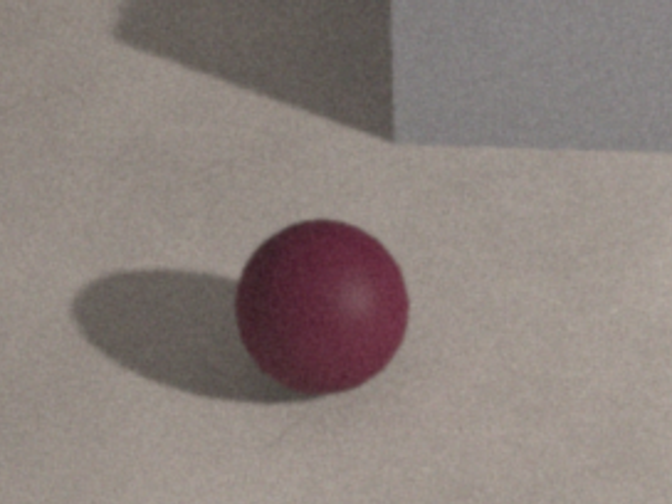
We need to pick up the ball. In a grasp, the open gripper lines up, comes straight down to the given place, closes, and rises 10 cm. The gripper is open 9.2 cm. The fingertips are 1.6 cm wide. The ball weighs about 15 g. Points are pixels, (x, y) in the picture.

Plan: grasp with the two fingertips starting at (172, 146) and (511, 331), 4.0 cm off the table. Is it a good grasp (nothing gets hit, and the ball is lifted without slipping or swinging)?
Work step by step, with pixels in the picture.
Way in: clear.
Between the pads: nothing. They close 0.3 cm short of it.
Answer: No.
